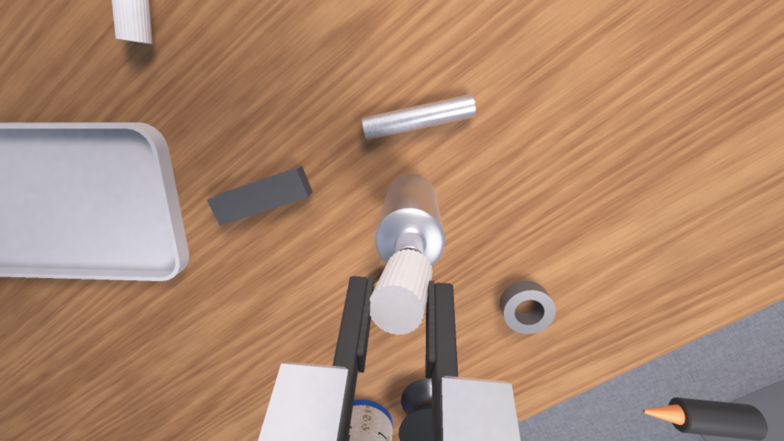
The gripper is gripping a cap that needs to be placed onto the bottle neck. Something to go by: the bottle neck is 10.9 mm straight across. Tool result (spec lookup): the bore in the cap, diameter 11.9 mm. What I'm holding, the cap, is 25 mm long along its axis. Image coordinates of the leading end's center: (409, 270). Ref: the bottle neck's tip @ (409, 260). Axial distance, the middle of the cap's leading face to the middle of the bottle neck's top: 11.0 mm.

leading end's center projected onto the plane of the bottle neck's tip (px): (409, 257)
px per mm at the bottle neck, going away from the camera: 2.5
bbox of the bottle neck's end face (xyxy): [394, 246, 424, 273]
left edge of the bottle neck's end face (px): (394, 259)
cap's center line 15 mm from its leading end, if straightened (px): (408, 293)
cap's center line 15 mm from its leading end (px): (401, 292)
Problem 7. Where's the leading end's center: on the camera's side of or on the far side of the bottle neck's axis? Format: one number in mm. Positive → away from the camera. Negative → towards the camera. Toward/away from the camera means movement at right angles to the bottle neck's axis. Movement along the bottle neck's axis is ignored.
-1.4
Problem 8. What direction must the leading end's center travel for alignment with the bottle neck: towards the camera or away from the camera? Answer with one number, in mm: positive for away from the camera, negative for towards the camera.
1.4
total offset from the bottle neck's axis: 1.4 mm
